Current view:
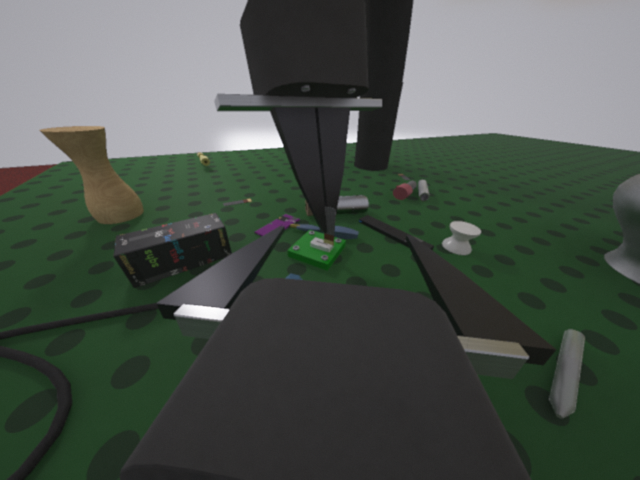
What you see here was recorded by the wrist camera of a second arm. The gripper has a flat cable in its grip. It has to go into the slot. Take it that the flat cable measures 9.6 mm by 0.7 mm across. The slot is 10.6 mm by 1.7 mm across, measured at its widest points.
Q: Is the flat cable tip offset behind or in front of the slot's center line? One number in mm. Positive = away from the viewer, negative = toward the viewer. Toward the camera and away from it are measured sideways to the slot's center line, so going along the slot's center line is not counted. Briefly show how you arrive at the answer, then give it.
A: Tip at [328, 243], slot at [322, 242]
Gap along the axis ≈ 1.0 mm
Pushed straight in, it lands at [328, 244]
Its miss has a component of 1.8 px toward the viewer
Scale that way ≈ 0.64 px/mm
Offset = 1.8 / 0.64 = 2.8 mm
Answer: -2.8
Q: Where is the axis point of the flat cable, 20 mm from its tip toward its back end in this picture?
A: [329, 224]
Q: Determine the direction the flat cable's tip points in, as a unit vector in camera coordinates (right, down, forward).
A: [-0.02, 0.83, 0.56]
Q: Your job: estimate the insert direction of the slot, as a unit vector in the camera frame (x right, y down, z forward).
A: [-0.03, 0.83, 0.56]
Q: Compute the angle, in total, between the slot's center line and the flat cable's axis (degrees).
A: 1°
